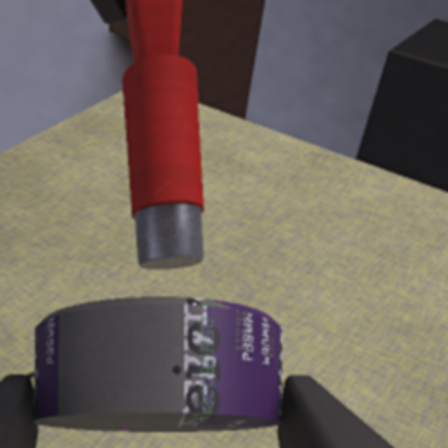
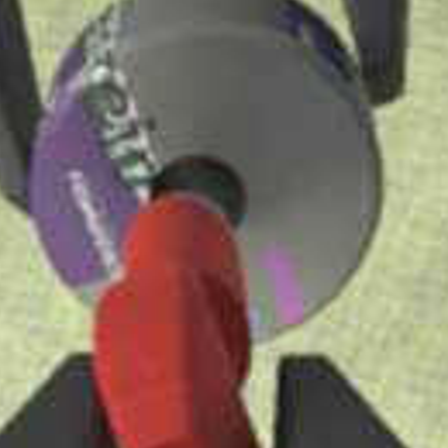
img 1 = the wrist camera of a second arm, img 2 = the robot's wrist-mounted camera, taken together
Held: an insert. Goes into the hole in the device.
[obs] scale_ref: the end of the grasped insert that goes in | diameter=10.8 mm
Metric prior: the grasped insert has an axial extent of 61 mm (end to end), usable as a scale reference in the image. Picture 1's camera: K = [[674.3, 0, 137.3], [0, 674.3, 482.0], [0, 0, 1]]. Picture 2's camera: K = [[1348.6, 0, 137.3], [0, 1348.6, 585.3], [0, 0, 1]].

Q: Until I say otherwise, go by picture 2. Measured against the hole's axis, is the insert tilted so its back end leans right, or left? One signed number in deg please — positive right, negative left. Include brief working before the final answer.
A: Tip at (183, 241)
30 mm back along its center line: (186, 349)
If it were straight, that would be at (178, 395)
The difference has a component of 7.4 px right
At about 11.13 px/mm, that's 7.4 / 11.13 = 0.7 mm
Its back end leans asin(0.7 / 30) = 1° that way, so its tip points left
=> 1
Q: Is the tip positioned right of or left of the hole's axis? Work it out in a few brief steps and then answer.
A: Tip at (183, 241), hole at (196, 202)
Gap along the axis ≈ 9.9 mm
Pushed straight in, it lands at (184, 200)
Its miss has a component of 12.5 px left
Scale that way ≈ 8.84 px/mm
Offset = 12.5 / 8.84 = 1.4 mm
=> Left
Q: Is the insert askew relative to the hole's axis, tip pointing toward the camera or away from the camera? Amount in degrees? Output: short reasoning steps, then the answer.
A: If it were straight, the insert would be seen about 27° from end-on
It's seen about 18° from end-on
Its back end leans 27 - 18 = 9° toward the camera, so its tip points away from the camera
=> Away, 9°
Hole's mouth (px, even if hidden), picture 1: (163, 326)
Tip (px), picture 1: (171, 263)
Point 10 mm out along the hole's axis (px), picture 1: (163, 265)
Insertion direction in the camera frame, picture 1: [-0.01, 1.00, 0.01]
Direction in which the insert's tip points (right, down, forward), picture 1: [0.07, 0.99, 0.14]
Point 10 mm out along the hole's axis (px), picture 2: (196, 244)
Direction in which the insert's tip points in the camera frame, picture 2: [0.02, -0.54, 0.84]
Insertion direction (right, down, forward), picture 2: [0.04, -0.66, 0.75]
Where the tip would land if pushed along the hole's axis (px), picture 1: (170, 325)
